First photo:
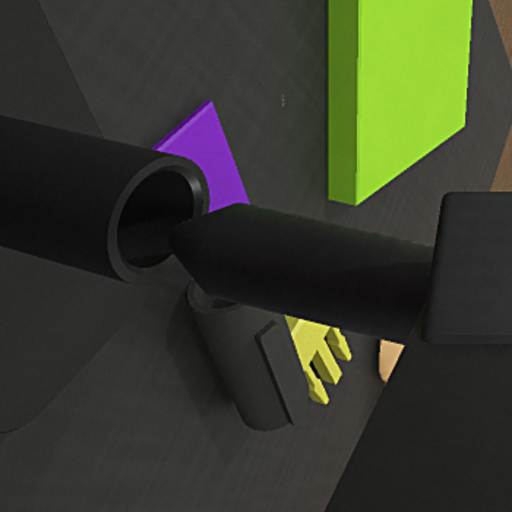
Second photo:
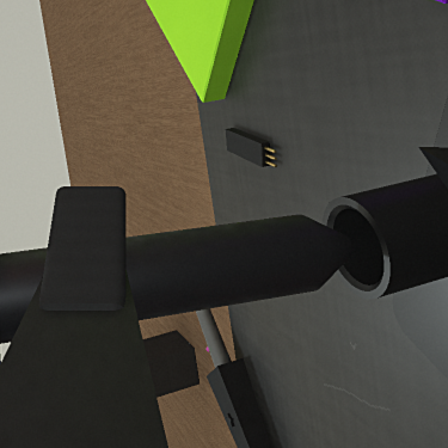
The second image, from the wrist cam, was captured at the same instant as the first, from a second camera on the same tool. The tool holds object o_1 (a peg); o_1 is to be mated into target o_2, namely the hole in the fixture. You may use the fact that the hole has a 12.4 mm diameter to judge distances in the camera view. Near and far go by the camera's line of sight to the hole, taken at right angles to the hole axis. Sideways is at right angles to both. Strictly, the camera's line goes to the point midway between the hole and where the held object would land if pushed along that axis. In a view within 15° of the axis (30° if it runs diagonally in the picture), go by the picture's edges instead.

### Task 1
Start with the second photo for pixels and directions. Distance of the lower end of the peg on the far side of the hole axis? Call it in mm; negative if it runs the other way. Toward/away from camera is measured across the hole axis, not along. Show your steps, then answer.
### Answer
The second photo: tip at (345, 246), hole at (353, 247)
The first photo: tip at (178, 237), hole at (162, 220)
Let g be the gap along the axis, d the offset away from the second photo's camera, and s the offset downward in the second photo
s ≈ -0.5 mm
In the second photo it looks 1.1 mm out along the axis: 0.84 g + 0.55 d = 1.1
In the first photo it looks 1.5 mm across the axis (down is positive): -0.98 d + 0.2 s = 1.5
Solving: g = 2.4 mm, d = -1.6 mm
=> -1.6
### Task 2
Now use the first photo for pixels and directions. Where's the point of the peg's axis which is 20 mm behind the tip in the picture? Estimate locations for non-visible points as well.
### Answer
(325, 272)
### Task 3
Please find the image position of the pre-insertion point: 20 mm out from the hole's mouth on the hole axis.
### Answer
(301, 255)
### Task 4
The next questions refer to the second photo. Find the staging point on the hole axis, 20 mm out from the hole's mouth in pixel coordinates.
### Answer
(241, 277)
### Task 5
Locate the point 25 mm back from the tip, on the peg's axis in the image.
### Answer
(195, 268)
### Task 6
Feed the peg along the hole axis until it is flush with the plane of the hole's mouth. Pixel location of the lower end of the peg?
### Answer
(357, 242)
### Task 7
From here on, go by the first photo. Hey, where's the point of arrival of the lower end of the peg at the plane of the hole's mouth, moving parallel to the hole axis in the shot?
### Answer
(162, 233)
